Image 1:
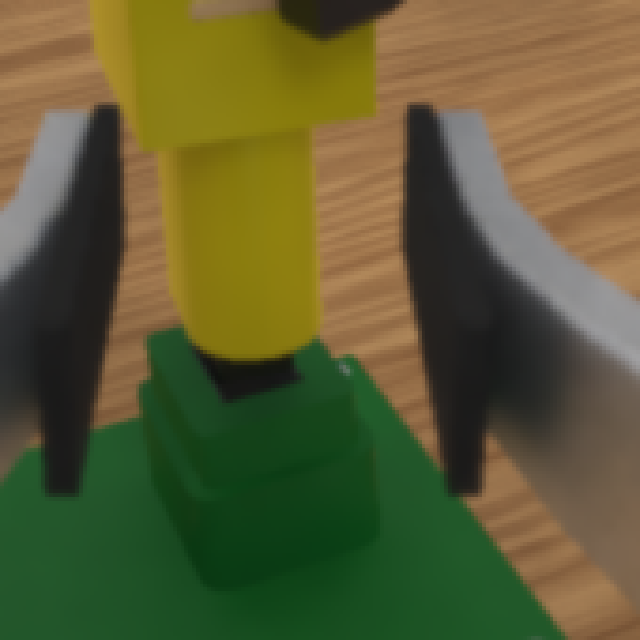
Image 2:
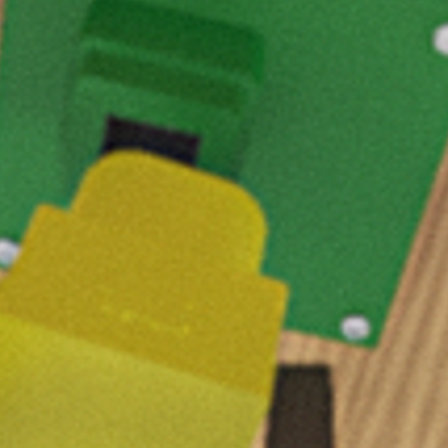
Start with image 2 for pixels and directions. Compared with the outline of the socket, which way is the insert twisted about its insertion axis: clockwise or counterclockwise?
It's twisted clockwise.
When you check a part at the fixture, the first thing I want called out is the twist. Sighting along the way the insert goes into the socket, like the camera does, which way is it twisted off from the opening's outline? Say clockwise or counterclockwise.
clockwise
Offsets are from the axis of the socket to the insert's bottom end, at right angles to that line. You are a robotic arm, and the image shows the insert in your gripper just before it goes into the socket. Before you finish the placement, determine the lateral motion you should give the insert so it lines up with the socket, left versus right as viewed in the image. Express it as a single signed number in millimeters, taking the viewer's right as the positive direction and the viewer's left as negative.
-5.6 mm
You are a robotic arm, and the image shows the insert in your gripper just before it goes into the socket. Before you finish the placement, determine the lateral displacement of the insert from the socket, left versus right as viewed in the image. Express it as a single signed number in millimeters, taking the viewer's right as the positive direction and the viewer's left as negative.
+5.6 mm
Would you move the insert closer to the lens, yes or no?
Yes
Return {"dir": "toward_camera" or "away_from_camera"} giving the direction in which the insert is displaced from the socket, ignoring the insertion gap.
{"dir": "away_from_camera"}
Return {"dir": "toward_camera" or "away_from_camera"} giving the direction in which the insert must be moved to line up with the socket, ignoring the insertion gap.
{"dir": "toward_camera"}
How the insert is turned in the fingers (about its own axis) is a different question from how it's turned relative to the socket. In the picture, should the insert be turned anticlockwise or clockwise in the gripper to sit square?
anticlockwise
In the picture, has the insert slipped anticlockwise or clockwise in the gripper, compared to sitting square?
clockwise
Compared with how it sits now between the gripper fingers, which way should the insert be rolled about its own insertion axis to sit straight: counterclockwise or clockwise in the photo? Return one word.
counterclockwise
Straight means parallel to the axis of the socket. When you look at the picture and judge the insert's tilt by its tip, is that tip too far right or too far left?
The tip is too far right.
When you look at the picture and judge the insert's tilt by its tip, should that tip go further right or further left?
The tip should go further left.
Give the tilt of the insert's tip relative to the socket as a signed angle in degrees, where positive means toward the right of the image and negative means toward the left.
+2°
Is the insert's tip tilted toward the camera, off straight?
No.
